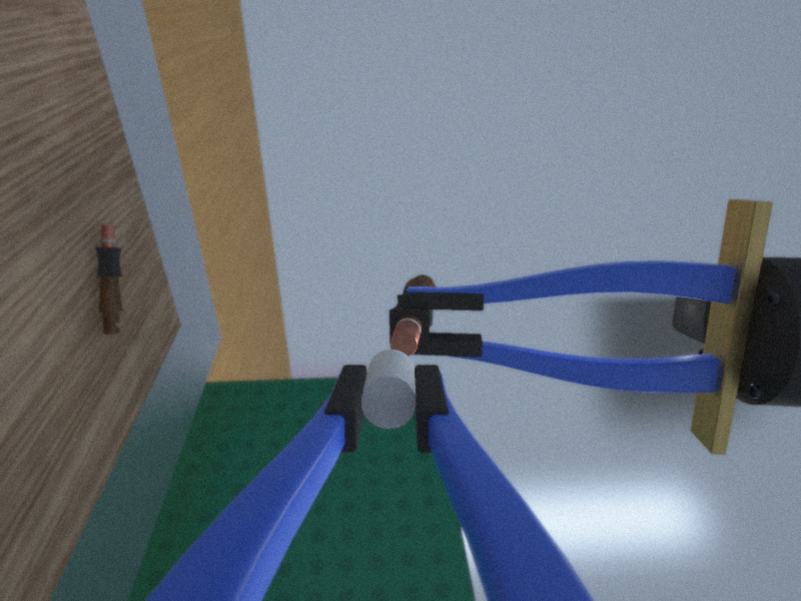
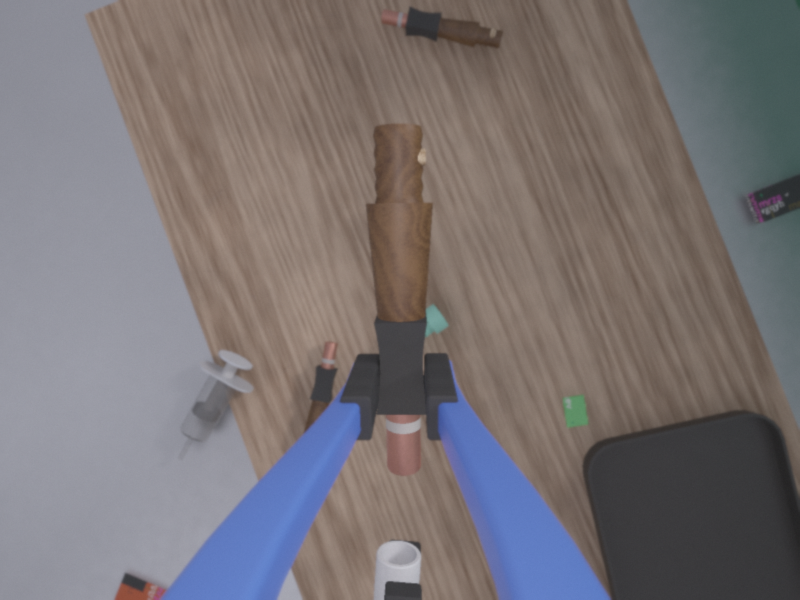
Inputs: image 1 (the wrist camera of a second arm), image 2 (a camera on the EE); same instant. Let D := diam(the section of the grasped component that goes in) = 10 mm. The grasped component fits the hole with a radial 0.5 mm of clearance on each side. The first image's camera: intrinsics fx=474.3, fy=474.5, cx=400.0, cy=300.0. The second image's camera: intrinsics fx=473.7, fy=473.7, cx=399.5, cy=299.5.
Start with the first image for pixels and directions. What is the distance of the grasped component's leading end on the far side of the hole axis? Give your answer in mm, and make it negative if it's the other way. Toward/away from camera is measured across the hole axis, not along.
-0.5
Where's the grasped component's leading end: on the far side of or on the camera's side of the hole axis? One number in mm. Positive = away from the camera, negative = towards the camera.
-0.5
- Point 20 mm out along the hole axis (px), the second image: x=403, y=491
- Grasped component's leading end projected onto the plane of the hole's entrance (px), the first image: x=403, y=370
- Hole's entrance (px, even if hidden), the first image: x=391, y=371
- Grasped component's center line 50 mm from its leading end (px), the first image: x=415, y=307
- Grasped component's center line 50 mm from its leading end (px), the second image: x=401, y=301
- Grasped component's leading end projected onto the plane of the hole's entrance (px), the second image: x=397, y=560
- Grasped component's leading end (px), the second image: x=404, y=466
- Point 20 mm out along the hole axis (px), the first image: x=392, y=352
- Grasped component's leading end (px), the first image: x=403, y=344
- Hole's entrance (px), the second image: x=398, y=553
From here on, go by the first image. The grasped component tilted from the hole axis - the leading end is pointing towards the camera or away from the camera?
Away
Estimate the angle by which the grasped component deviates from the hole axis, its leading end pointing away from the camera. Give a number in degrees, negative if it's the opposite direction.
5
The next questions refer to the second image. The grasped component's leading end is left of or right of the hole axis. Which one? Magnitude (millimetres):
Left, 0.3 mm
